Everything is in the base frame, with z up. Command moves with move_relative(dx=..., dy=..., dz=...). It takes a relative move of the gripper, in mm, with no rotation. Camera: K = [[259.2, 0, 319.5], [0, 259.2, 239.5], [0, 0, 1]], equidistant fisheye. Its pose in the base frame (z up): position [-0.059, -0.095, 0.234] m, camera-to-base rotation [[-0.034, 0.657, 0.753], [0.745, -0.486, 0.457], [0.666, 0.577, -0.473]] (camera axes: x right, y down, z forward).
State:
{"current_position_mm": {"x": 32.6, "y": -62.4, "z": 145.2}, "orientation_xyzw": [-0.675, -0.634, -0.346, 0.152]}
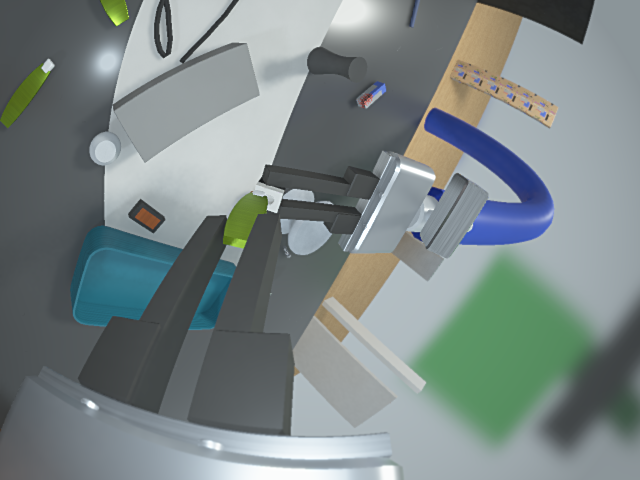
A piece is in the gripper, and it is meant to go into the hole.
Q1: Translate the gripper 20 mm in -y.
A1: move_relative(dx=0.0, dy=-20.0, dz=0.0)
